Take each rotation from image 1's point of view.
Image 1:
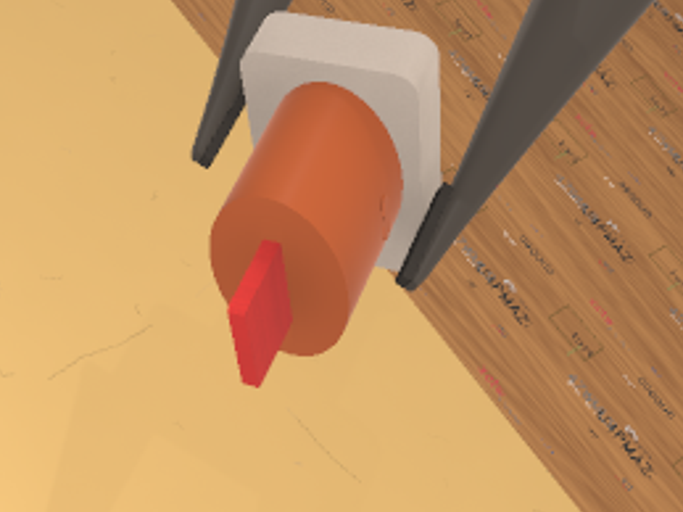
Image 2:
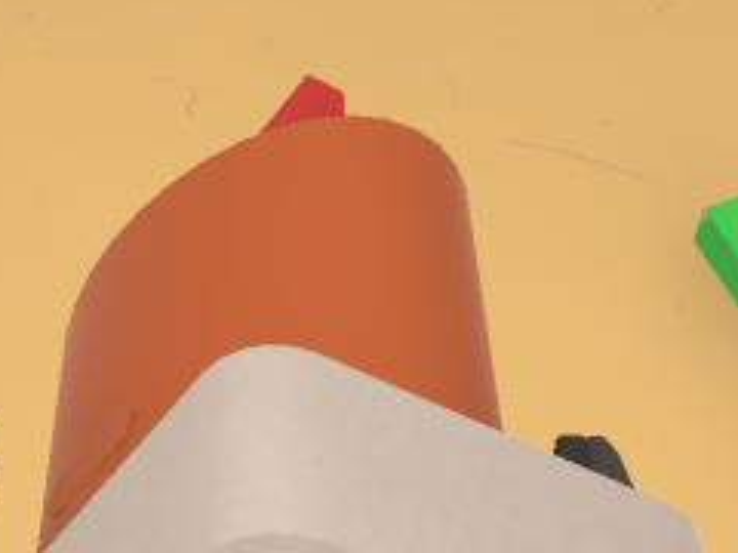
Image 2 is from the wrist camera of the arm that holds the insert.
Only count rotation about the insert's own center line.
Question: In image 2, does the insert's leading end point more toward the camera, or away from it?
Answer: Away
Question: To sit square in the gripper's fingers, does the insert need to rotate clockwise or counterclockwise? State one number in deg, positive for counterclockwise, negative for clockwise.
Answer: -30
